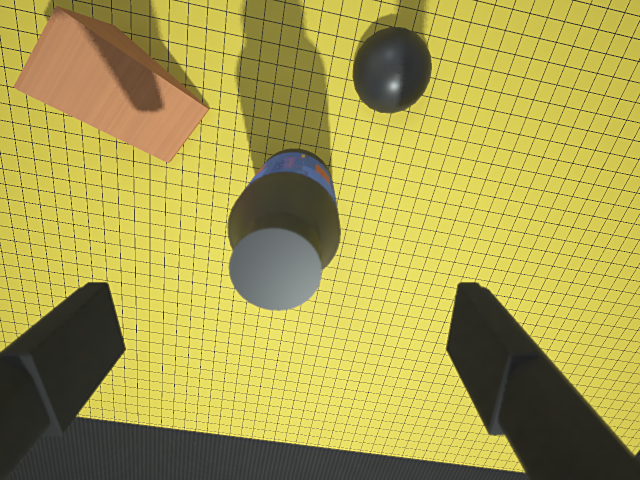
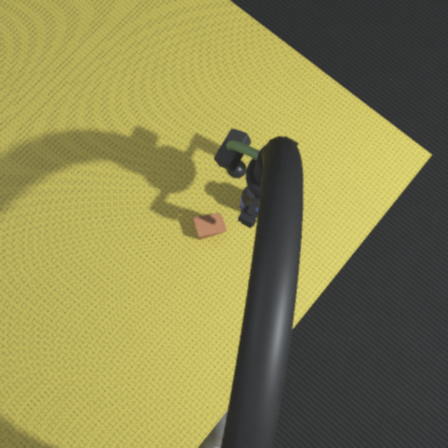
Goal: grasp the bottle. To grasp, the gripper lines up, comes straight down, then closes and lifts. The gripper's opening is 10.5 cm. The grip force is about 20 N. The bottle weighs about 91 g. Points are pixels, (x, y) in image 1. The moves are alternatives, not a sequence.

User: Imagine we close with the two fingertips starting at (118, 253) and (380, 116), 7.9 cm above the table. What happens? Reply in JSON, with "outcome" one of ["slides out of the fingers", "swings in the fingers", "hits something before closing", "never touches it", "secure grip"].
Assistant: {"outcome": "slides out of the fingers"}

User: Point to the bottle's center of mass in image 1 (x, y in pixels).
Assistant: (289, 211)

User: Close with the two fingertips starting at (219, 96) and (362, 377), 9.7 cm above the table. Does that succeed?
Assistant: Yes.

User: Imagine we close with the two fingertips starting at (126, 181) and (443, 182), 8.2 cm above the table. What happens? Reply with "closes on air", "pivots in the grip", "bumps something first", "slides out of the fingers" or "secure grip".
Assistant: slides out of the fingers

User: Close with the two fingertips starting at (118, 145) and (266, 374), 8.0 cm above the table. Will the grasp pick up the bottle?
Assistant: No

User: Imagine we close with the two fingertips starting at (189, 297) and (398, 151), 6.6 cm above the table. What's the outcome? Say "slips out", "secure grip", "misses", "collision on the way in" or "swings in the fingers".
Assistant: secure grip

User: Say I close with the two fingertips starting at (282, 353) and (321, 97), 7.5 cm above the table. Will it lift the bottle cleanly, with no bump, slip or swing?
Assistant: Yes.

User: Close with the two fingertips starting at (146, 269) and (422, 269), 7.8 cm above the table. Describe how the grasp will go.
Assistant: It's held firmly, and lifts cleanly.

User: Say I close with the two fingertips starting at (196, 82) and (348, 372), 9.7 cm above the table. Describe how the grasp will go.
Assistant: It's held firmly, and lifts cleanly.

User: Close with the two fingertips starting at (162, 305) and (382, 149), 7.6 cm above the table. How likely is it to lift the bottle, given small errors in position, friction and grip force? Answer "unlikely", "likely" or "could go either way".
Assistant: likely
